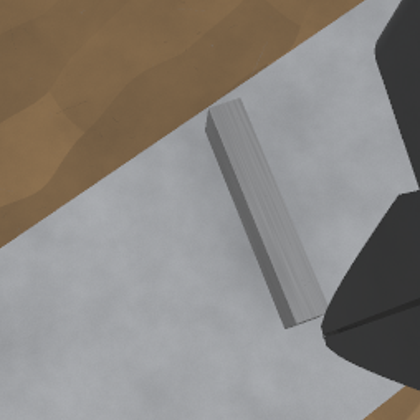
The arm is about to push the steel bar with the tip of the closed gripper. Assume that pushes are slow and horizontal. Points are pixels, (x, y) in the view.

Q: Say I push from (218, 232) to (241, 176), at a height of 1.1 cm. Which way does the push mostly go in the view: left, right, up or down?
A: up

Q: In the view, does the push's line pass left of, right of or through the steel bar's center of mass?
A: Left of it

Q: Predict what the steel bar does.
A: It slides, and turns clockwise by about 15° (seen from above).
